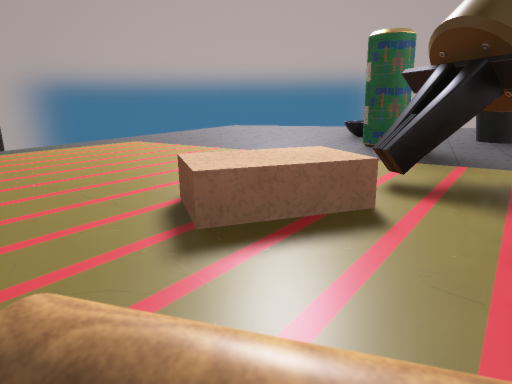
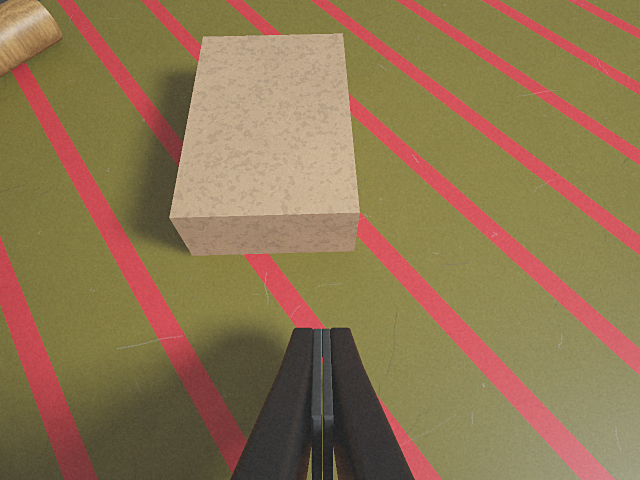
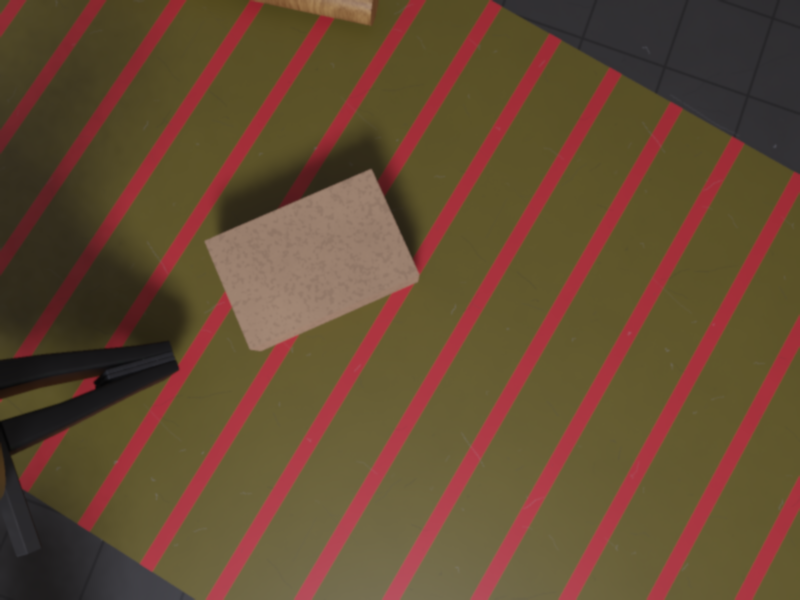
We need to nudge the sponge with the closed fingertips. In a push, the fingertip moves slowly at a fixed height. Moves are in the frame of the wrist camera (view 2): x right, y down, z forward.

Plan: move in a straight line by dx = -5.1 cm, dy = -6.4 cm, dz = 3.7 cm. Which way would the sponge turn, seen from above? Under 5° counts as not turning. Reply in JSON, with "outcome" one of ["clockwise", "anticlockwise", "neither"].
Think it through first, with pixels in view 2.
The push goes from (321, 362) to (187, 164).
In view 2, it goes mostly up.
The center of mass is at (273, 136). Projected to the push's height, it's at (272, 132).
The push's line passes left of the center of mass.
Pushing up, left of the center of mass, turns it clockwise.
Answer: {"outcome": "clockwise"}
